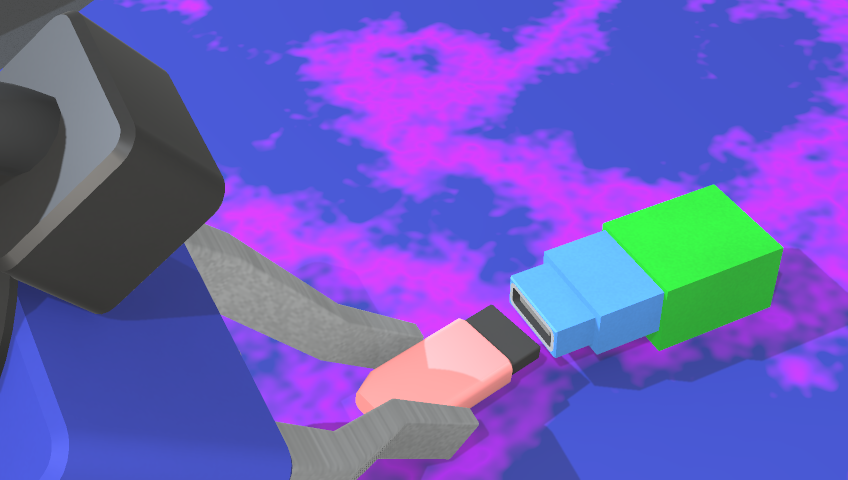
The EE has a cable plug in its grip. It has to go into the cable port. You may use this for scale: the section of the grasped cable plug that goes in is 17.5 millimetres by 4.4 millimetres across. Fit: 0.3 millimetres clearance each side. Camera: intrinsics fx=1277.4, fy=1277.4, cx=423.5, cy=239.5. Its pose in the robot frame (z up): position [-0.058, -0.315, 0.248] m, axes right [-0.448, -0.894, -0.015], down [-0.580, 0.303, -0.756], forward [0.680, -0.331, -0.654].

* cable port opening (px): (531, 316)
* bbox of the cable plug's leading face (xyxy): [489, 302, 541, 358]
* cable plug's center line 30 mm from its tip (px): (420, 389)
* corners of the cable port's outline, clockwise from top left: (513, 286), (551, 333), (550, 348), (512, 301)
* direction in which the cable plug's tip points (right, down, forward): [0.76, -0.42, 0.50]
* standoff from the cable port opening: 0.41 cm
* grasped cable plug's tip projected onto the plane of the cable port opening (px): (529, 324)
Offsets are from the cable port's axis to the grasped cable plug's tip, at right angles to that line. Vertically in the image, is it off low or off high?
Low
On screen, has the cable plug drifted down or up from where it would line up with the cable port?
Down
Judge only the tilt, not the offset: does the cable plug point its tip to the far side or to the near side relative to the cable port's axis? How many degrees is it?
far side, 10 degrees
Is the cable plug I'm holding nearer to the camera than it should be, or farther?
It's farther than it should be.
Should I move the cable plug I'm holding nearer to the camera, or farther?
I should move it nearer.
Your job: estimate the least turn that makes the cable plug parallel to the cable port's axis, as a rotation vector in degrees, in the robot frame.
[-1, 0, -14]
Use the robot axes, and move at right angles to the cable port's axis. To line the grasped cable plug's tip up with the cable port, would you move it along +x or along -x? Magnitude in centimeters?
-x, 0.06 cm
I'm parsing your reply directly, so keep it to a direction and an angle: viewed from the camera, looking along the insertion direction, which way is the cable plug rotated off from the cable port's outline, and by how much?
clockwise 6°
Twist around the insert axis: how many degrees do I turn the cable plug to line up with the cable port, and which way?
6°, counterclockwise
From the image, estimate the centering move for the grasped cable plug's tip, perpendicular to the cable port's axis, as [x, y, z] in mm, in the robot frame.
[-0.6, 0.0, 3.2]
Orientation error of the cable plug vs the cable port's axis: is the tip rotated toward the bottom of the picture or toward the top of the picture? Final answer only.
up
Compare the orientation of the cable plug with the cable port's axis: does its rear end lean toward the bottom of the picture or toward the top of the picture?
down
